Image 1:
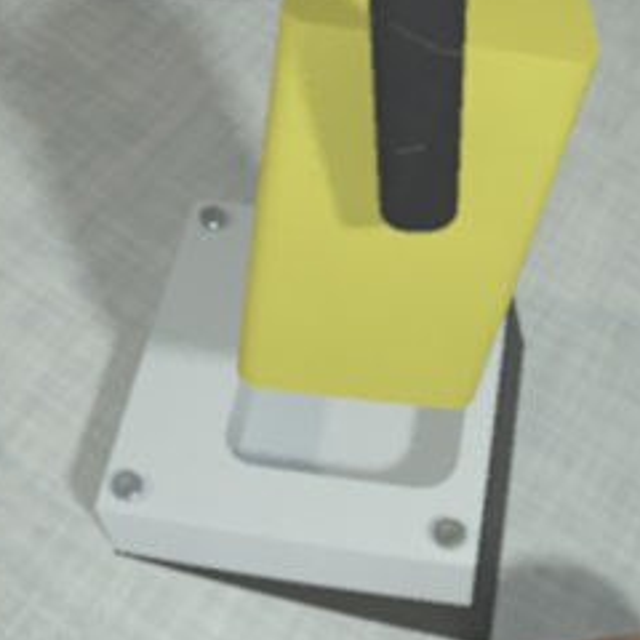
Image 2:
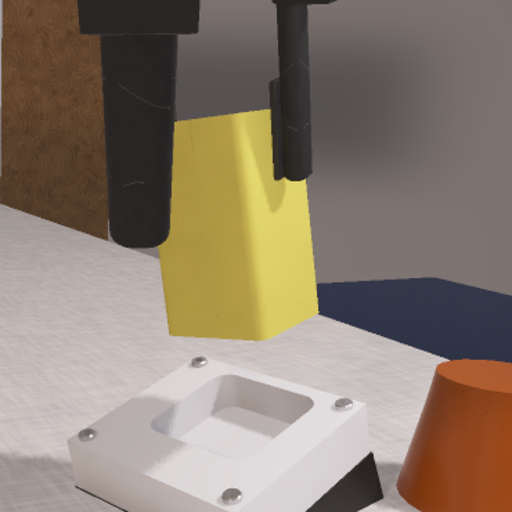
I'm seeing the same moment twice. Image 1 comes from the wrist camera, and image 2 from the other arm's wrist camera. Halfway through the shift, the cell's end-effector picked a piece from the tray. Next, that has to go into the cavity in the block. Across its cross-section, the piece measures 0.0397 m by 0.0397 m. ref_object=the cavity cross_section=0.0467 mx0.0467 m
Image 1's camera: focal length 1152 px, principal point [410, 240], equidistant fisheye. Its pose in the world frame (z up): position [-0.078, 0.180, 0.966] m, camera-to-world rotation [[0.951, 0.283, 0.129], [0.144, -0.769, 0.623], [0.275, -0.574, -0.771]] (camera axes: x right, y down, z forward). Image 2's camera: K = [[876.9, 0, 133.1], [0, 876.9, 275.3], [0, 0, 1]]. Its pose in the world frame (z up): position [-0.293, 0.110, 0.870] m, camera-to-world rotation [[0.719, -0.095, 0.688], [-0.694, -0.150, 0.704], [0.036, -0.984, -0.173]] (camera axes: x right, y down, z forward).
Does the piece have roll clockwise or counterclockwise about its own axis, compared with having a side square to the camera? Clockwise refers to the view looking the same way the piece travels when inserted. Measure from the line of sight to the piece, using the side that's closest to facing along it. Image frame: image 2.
Clockwise
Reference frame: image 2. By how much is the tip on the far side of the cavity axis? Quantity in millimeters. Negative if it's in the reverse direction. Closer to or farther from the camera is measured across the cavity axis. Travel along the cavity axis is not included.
-3
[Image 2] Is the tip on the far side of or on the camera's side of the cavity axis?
Camera's side
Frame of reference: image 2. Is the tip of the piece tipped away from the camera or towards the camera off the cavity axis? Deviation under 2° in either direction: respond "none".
Towards
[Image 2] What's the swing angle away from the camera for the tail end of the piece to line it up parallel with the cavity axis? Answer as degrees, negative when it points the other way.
-12
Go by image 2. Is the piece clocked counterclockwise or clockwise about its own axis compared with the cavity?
Counterclockwise
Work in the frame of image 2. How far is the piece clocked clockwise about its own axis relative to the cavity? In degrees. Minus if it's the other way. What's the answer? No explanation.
-8
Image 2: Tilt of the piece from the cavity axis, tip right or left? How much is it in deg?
1° left
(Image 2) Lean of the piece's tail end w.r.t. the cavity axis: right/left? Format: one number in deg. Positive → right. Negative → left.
1
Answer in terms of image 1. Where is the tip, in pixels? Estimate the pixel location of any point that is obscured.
[358, 307]
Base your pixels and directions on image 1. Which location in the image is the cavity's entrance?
[354, 376]
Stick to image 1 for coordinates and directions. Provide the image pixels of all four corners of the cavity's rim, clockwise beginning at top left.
[268, 273], [481, 298], [454, 493], [217, 460]
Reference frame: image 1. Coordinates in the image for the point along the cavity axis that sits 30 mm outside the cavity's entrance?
[348, 289]
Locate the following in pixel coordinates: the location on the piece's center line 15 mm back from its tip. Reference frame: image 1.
[372, 248]
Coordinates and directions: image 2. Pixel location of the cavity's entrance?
[231, 413]
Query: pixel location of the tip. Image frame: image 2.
[244, 323]
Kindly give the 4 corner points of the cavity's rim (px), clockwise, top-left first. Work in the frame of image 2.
[142, 426], [223, 371], [322, 400], [241, 464]
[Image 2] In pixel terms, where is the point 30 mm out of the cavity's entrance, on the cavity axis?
[221, 340]
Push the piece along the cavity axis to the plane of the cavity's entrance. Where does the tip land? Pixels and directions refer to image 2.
[256, 414]
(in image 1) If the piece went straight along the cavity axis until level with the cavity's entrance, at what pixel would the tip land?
[365, 414]
